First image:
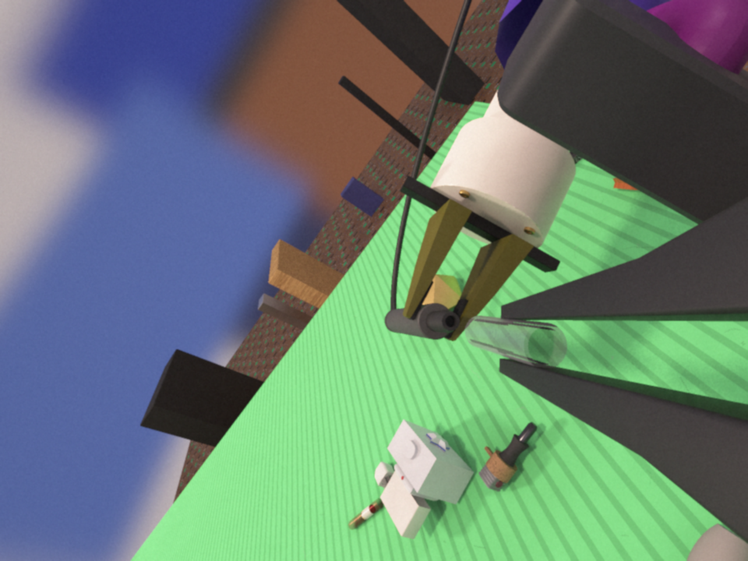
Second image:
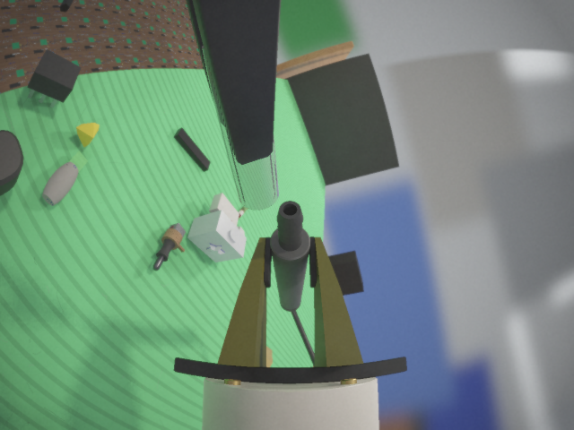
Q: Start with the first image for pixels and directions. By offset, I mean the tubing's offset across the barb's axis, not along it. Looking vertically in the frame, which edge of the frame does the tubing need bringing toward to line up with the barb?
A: The top edge

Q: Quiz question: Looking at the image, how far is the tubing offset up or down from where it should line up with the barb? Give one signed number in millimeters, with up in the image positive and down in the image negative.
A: -3.4 mm

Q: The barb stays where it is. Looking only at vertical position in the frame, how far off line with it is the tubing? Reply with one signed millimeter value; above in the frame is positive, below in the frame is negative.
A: -3.4 mm

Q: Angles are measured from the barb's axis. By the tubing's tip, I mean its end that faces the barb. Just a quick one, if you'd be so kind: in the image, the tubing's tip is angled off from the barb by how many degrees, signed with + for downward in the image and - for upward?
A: -3°

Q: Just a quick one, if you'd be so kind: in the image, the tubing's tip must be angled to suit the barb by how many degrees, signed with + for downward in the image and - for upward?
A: +3°

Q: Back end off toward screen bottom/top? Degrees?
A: Toward screen bottom, 3°

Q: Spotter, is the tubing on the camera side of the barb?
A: No

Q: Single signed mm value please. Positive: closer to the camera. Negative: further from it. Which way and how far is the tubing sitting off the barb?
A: -8.8

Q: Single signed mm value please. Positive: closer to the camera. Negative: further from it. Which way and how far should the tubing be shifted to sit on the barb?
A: 8.8
